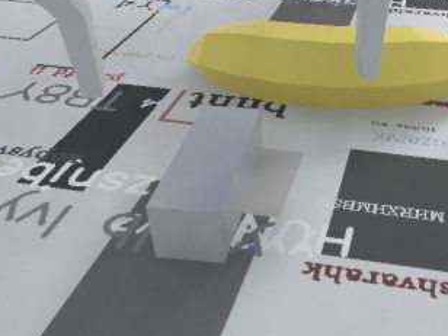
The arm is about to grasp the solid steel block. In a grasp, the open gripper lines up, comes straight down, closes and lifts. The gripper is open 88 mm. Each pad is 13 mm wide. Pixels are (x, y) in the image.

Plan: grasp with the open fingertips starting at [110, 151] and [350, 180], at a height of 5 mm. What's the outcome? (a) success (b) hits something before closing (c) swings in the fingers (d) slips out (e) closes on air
a
